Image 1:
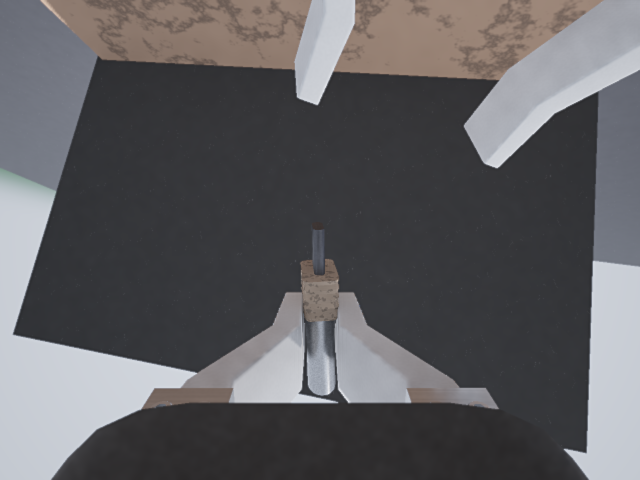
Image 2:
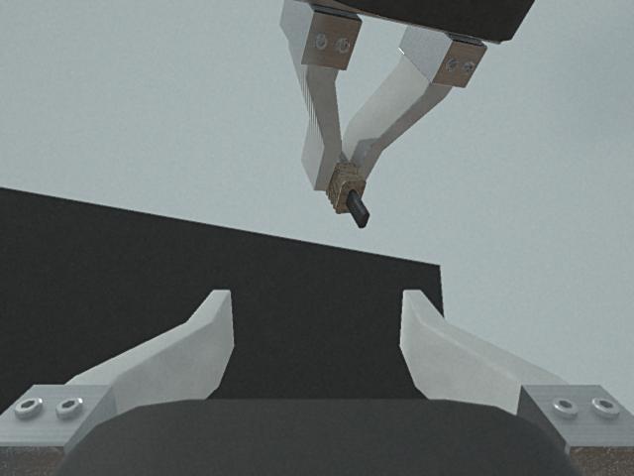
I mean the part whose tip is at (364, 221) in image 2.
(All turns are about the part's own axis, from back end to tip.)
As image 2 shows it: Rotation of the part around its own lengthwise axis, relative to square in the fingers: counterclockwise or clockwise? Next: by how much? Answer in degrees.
counterclockwise, 5.3 deg
